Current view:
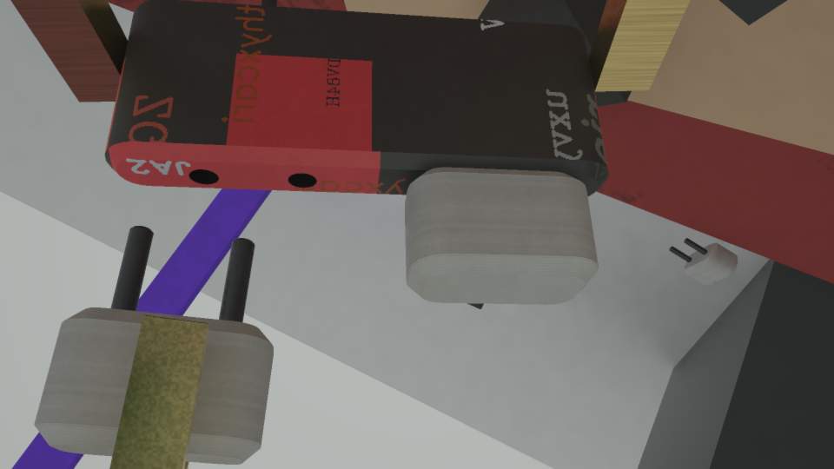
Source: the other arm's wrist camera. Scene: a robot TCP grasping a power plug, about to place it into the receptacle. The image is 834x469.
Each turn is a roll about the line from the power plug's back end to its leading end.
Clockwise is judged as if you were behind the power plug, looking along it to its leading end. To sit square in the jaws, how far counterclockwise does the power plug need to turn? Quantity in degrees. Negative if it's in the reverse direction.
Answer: -6
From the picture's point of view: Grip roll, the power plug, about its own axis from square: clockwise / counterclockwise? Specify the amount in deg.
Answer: 6° counterclockwise
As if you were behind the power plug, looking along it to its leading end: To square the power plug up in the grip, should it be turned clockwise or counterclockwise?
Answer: Clockwise
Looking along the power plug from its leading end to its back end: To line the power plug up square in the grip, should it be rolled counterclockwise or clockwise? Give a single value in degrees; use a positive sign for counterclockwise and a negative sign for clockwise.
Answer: +6
